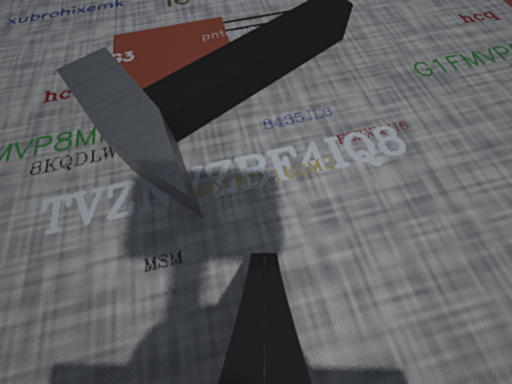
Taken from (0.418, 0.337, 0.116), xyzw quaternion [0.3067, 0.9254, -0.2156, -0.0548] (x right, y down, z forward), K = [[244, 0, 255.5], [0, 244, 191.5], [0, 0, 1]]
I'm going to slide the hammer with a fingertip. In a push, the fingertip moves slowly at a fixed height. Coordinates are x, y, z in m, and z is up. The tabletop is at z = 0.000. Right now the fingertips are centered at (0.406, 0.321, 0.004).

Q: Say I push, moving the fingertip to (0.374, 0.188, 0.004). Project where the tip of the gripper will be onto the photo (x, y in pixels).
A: (183, 69)

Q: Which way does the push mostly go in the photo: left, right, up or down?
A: up

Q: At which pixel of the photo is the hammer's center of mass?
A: (142, 116)

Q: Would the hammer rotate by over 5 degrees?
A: Yes
